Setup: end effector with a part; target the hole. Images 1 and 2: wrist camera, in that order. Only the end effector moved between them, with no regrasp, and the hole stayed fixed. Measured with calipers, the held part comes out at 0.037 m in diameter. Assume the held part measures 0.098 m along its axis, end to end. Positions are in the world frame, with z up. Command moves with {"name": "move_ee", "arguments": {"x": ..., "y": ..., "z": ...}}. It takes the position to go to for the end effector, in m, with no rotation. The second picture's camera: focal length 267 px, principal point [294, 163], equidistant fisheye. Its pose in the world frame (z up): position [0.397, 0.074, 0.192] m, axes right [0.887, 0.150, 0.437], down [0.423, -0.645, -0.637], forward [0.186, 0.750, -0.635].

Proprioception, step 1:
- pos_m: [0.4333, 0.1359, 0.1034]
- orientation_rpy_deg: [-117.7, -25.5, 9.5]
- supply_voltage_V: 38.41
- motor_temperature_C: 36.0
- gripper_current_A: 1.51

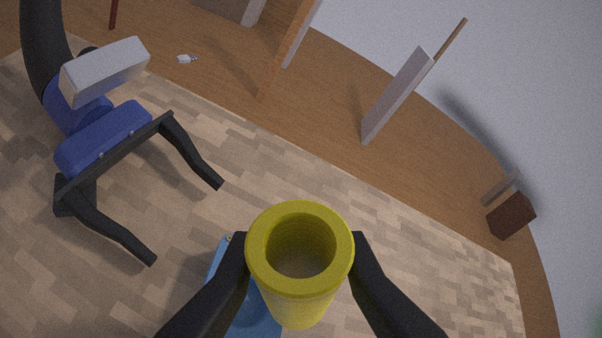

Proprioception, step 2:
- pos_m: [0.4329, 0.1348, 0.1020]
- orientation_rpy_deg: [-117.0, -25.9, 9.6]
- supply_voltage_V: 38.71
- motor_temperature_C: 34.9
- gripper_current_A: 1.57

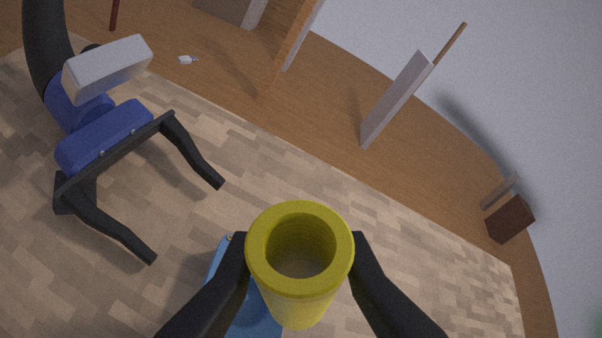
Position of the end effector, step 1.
[0.4333, 0.1359, 0.1034]

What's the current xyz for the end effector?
[0.4329, 0.1348, 0.1020]

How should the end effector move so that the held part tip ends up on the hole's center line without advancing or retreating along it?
{"name": "move_ee", "arguments": {"x": 0.4002, "y": 0.1304, "z": 0.1020}}

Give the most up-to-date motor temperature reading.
34.9 C
